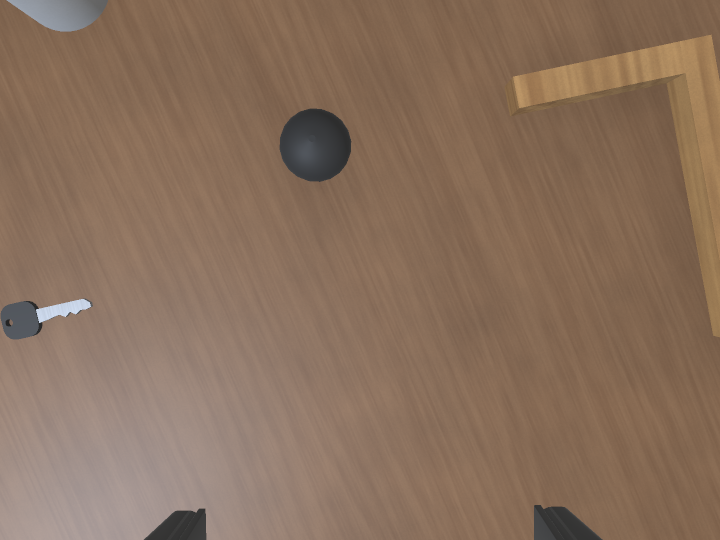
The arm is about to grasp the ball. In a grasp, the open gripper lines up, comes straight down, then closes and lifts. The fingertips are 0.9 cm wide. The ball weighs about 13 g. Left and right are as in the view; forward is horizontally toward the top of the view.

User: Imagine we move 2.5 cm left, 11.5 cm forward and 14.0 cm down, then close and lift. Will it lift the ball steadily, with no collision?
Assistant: Yes.

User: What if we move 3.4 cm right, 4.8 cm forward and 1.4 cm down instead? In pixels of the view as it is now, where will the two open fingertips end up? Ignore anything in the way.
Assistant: (348, 320) and (650, 316)

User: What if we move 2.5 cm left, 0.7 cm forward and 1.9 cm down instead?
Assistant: (136, 464) and (422, 461)

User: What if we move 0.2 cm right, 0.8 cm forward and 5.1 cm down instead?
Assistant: (258, 424) and (494, 421)

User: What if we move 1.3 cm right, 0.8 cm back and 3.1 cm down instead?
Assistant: (279, 500) and (544, 498)

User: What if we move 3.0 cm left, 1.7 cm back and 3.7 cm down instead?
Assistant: (146, 516) and (398, 514)
